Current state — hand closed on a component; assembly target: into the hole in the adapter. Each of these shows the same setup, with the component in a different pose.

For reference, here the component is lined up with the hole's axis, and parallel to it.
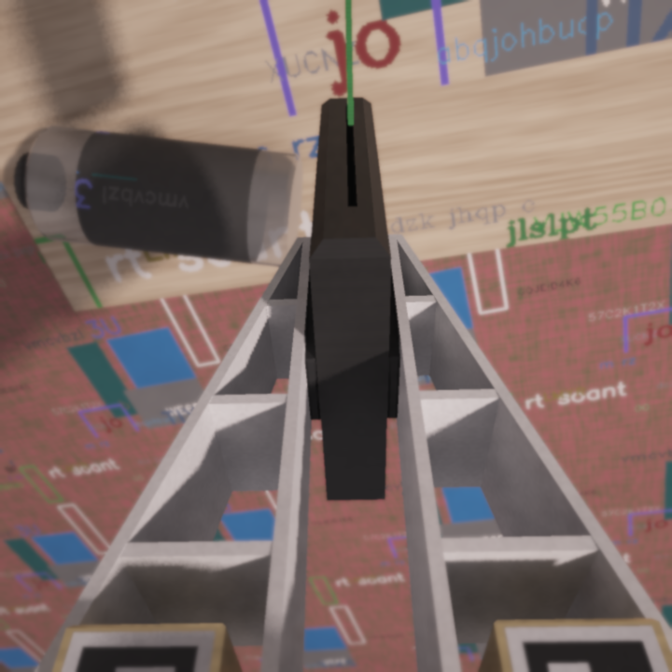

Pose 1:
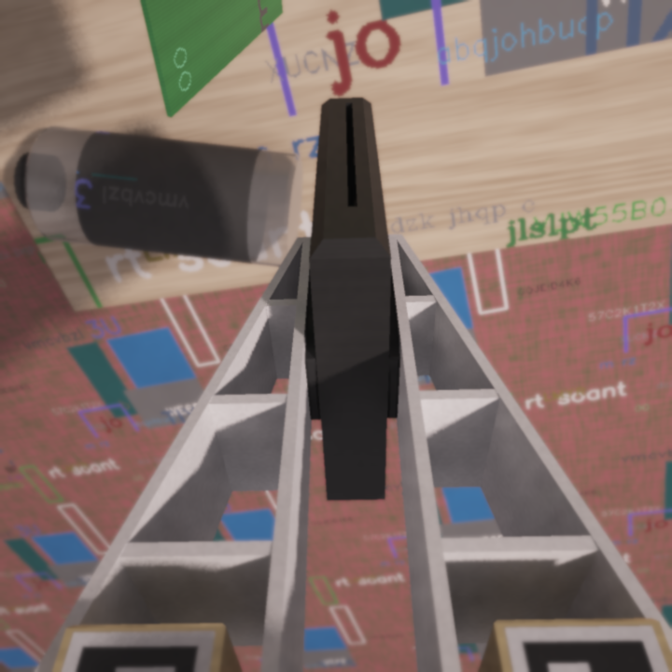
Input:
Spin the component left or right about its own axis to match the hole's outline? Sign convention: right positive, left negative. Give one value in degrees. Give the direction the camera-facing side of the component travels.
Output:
15
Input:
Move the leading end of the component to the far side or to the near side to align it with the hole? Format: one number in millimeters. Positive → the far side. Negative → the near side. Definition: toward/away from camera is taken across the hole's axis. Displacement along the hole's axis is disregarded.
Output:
-3.5
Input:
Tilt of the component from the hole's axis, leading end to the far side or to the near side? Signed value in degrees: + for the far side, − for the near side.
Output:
5

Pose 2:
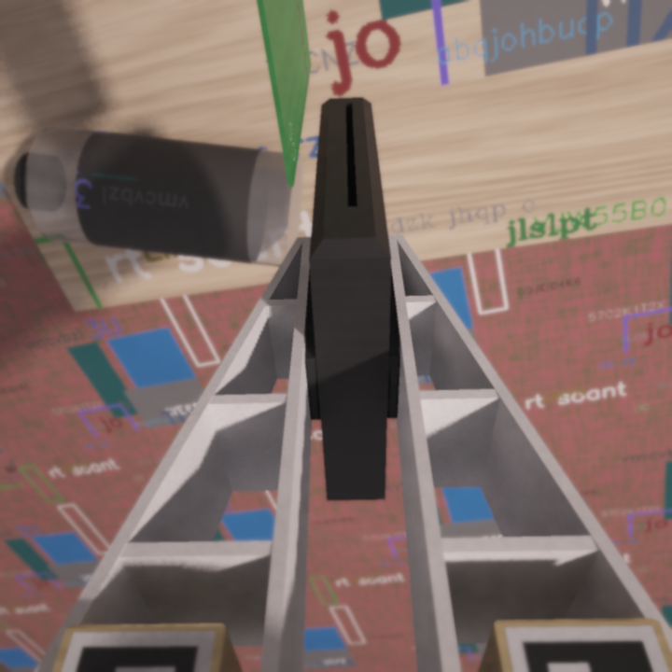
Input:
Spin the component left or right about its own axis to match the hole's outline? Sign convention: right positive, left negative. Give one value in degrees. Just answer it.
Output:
2
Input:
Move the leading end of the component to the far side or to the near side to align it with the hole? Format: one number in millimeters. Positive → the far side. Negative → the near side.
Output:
-2.6
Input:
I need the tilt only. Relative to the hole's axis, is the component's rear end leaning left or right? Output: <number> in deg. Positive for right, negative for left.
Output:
-4
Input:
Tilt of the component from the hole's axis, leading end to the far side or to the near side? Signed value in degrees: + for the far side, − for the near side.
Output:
6

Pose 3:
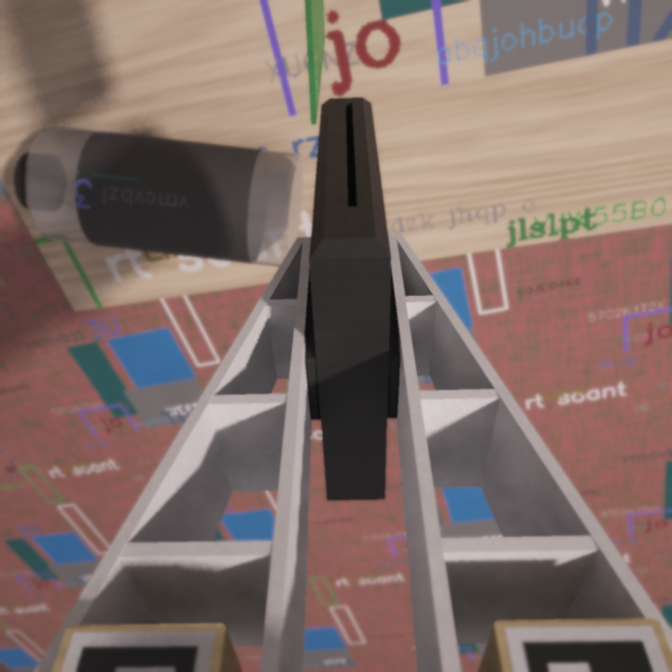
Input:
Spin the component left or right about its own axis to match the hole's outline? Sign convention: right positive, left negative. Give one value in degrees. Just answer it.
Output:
0
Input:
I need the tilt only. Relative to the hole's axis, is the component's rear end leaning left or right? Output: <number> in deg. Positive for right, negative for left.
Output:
1
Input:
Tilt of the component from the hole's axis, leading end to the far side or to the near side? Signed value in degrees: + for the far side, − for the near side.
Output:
0

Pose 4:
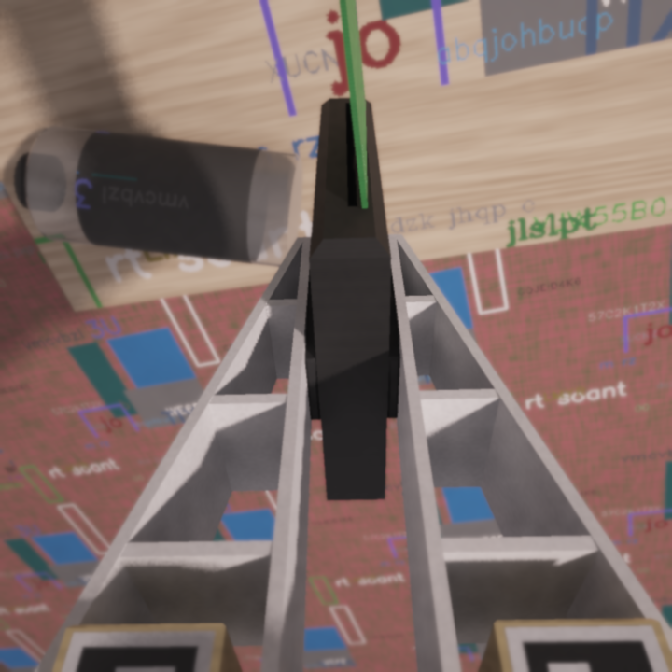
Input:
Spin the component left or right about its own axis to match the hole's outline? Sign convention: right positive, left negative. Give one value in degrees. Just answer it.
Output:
2
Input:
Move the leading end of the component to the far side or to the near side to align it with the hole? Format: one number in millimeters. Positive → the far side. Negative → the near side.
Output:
1.7
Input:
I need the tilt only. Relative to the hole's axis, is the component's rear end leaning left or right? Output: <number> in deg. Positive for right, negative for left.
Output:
-5
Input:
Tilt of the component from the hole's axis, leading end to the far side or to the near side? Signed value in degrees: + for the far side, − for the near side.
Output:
1

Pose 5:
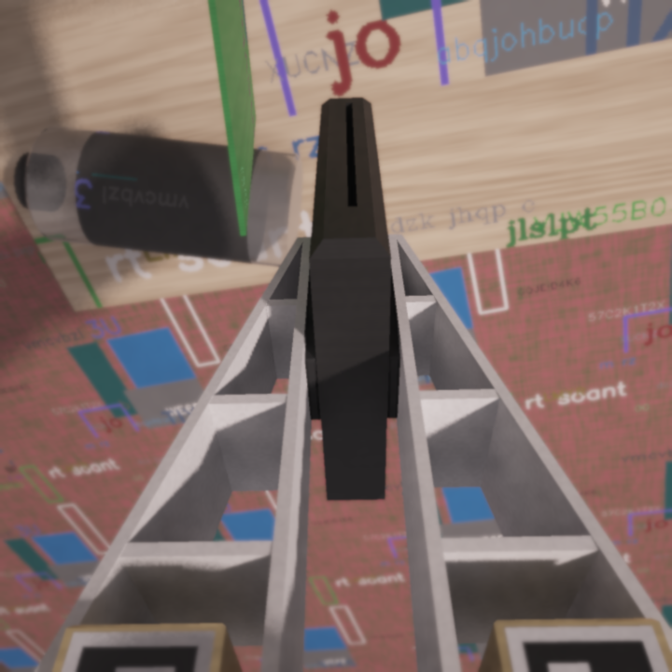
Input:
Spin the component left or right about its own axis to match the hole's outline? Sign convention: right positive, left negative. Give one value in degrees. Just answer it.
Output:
-5
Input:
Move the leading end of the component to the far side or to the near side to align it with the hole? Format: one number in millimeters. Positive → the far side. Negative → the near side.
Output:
9.4
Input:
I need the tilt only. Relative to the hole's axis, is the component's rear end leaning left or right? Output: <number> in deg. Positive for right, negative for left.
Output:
1
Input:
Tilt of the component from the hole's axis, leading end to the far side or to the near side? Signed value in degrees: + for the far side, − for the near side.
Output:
0
